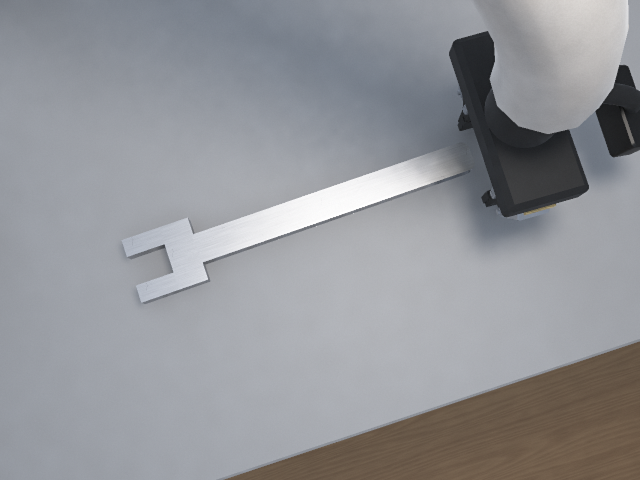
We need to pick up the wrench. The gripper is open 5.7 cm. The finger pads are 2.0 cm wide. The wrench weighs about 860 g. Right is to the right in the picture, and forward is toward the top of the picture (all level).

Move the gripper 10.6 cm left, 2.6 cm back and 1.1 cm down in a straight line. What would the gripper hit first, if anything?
The table
